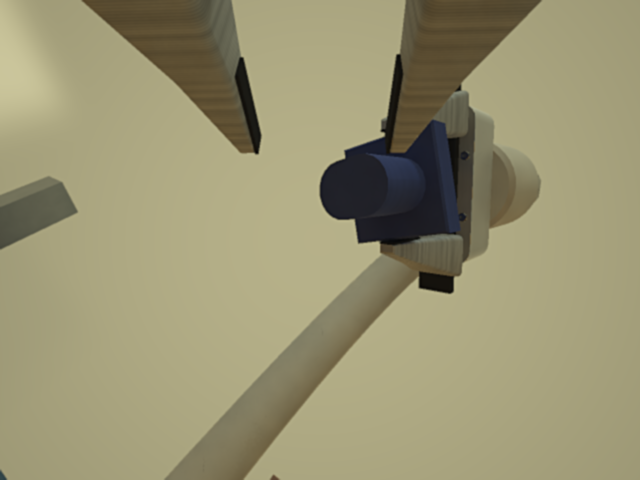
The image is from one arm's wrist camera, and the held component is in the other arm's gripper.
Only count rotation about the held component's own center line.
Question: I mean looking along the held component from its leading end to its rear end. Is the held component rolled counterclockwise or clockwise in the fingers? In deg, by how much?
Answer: 10° counterclockwise
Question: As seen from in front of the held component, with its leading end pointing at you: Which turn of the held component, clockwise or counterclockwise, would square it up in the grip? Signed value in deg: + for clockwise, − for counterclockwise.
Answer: 10
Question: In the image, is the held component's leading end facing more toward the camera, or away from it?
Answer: toward
